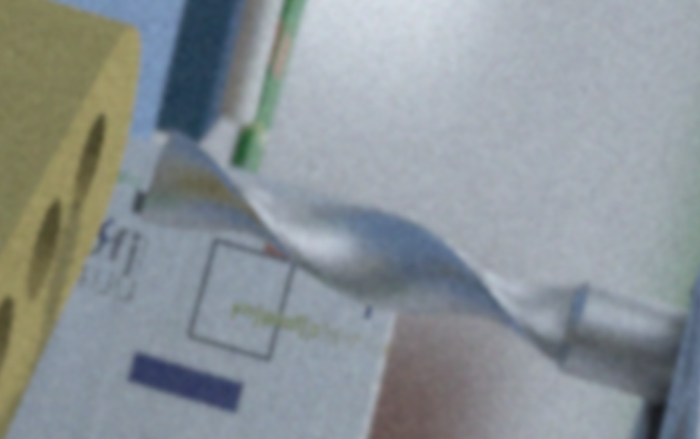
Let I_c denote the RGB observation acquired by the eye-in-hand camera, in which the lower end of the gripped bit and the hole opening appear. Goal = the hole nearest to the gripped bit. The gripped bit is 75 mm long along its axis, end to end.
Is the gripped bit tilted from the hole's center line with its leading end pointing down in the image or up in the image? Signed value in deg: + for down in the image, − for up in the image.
-4

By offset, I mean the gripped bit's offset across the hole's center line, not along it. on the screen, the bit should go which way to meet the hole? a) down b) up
a

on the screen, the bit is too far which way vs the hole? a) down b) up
b

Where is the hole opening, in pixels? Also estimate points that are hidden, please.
(89, 161)

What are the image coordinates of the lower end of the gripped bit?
(156, 175)

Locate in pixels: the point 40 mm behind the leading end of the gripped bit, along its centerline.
(552, 319)

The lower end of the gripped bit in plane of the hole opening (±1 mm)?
No

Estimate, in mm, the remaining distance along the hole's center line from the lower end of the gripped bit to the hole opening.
6.8 mm

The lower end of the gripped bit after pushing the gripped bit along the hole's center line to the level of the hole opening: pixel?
(90, 154)
